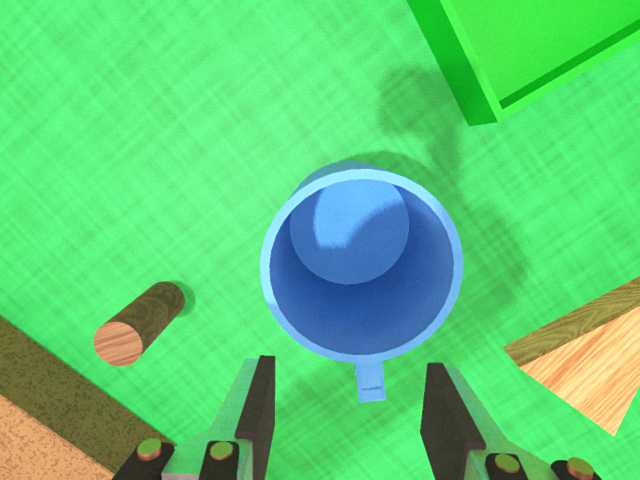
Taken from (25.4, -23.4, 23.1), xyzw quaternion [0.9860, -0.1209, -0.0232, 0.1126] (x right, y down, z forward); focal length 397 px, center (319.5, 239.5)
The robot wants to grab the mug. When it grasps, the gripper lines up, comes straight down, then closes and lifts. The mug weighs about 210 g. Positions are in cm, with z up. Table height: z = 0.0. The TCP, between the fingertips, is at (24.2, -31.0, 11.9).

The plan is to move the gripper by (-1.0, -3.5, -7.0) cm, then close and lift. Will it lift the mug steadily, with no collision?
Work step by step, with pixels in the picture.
Open fingertips: (293, 372) and (384, 376)
Their height above the table: 4.9 cm
Way in: clear.
The fingers overlap it by 2.7 cm from their tips.
Width at the pads: 1.1 cm
Once gripped, the pads press on it head-on.
Weight: about 210 g
Center of mass: (354, 252), 5.6 cm horizontally from the middle of where it's gripped
The pads can hold that.
Answer: Yes

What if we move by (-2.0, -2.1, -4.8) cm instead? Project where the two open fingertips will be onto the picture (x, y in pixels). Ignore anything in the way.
(257, 377) and (361, 381)

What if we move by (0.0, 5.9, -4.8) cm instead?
(251, 195) and (367, 200)

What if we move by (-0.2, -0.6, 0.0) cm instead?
(275, 410) and (421, 416)
